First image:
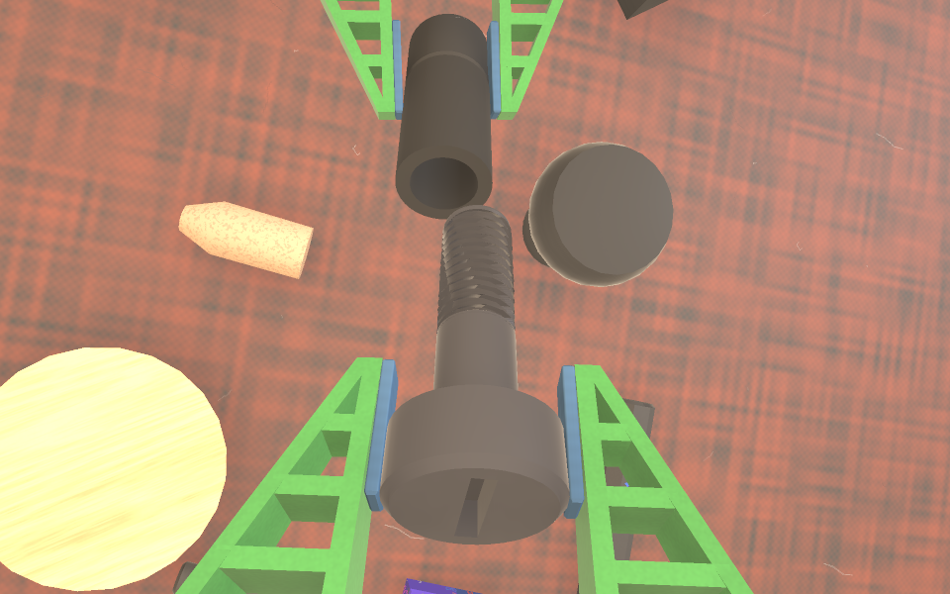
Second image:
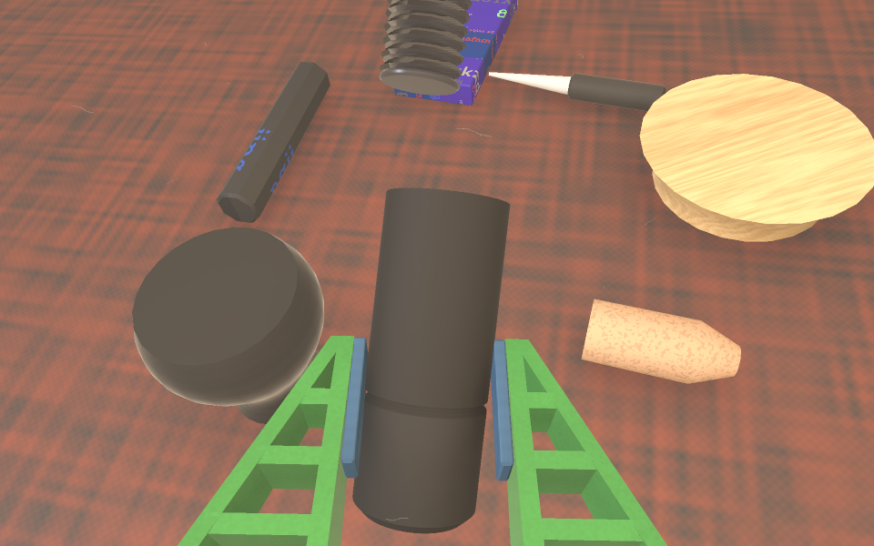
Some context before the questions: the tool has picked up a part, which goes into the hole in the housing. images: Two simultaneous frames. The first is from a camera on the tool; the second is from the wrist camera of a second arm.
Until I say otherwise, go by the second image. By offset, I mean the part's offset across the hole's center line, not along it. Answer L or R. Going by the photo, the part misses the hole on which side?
L

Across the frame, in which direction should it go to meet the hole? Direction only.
right

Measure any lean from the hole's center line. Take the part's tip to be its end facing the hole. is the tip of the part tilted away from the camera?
yes

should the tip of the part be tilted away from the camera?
no

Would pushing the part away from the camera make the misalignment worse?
No

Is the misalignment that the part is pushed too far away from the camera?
No
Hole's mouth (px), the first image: [443, 184]
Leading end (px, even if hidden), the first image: [477, 230]
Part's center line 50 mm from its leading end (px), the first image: [475, 414]
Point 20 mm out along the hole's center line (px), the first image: [441, 242]
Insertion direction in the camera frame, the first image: [0.00, -0.80, 0.61]
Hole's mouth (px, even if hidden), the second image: [448, 199]
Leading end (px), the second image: [419, 85]
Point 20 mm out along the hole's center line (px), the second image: [459, 99]
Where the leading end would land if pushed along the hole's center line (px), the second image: [407, 191]
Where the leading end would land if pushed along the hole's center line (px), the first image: [476, 171]
